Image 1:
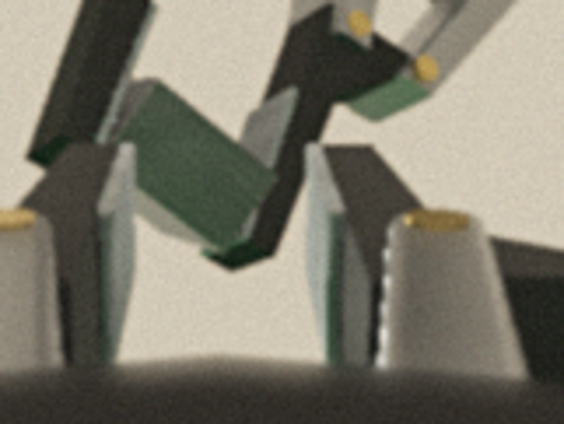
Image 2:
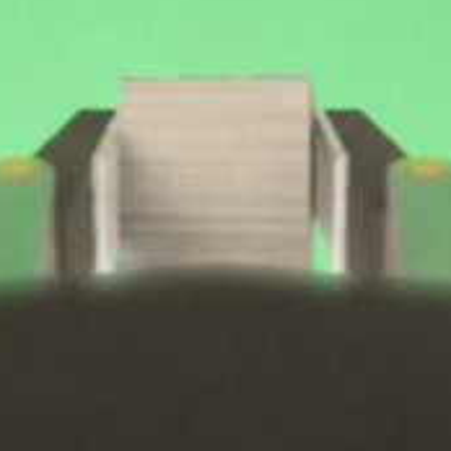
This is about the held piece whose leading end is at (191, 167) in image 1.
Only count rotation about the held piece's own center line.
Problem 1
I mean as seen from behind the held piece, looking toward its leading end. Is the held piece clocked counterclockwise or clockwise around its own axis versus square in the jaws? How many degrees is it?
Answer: 8° counterclockwise

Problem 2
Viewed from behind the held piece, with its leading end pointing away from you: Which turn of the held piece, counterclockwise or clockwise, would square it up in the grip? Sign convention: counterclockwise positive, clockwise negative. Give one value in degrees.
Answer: -8

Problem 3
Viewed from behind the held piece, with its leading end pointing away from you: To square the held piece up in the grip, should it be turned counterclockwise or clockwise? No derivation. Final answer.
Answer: Clockwise
